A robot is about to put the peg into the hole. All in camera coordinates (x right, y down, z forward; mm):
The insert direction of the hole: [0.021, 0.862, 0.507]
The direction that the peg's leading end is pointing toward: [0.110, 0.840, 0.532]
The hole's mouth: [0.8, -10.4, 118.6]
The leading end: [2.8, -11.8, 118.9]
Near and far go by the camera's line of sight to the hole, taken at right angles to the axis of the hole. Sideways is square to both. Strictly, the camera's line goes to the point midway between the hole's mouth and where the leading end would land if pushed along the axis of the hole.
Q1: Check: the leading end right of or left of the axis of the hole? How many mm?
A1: Right, 2.0 mm
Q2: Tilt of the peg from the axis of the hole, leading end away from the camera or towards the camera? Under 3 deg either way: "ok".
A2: ok
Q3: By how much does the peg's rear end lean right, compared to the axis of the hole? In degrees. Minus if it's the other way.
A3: -5
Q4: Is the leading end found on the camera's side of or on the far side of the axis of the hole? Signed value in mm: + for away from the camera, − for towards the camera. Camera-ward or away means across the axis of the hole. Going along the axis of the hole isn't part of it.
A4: 1.0
